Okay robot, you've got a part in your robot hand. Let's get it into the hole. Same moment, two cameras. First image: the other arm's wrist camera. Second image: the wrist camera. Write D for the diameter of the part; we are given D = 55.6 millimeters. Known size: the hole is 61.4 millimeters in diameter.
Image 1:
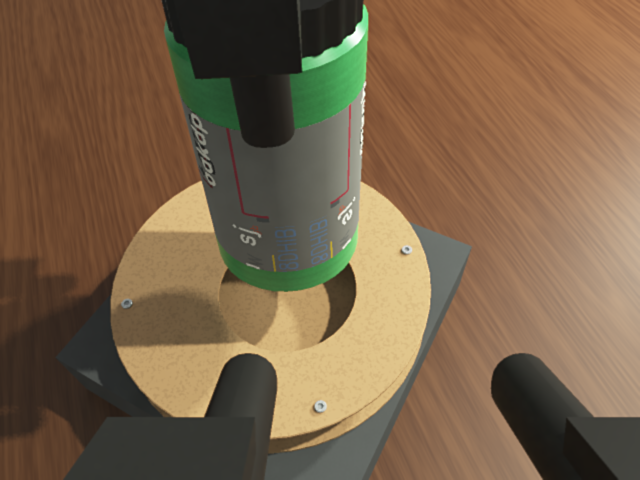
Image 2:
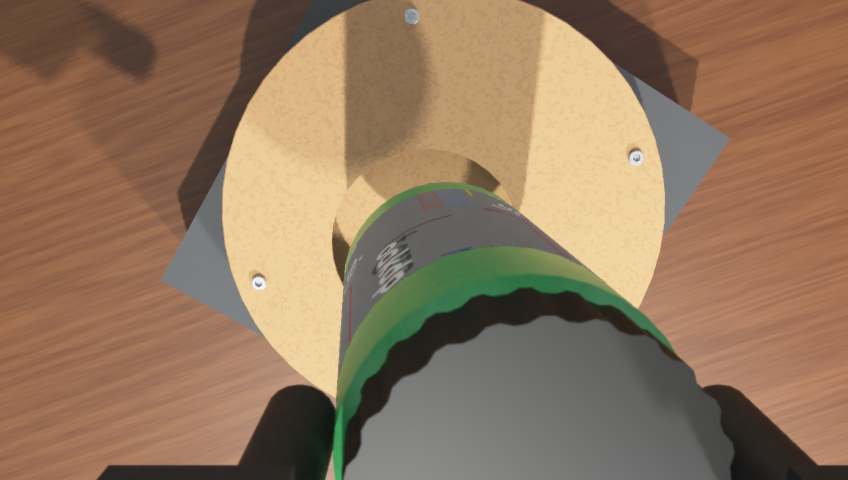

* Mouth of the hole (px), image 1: [287, 287]
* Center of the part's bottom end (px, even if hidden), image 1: [288, 237]
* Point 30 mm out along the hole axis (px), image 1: [281, 248]
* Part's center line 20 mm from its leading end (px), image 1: [285, 202]
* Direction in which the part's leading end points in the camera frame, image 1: [0.02, 0.65, 0.76]
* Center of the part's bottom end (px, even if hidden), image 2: [443, 279]
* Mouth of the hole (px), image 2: [426, 244]
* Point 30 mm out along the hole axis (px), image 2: [429, 267]
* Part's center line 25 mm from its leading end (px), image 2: [456, 307]
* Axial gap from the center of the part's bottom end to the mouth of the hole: 31.9 mm
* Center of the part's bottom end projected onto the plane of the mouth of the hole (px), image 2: [438, 252]
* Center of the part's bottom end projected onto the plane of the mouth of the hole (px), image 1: [294, 279]
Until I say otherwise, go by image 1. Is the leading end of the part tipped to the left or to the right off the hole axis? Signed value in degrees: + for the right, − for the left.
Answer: -1
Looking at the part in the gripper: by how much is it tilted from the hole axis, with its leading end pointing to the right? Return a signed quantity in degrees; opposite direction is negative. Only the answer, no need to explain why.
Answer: -1
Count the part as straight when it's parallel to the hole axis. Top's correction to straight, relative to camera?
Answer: 4° toward the camera.
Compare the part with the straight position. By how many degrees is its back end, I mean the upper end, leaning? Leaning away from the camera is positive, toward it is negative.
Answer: +4°
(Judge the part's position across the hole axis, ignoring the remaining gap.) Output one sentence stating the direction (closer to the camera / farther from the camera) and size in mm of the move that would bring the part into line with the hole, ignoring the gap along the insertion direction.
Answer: Move it 3.6 mm closer to the camera.
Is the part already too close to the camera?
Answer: No
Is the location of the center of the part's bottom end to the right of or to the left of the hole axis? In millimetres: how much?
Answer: 3.4 mm right
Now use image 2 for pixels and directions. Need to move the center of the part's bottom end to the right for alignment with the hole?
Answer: No
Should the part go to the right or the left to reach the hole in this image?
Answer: The left
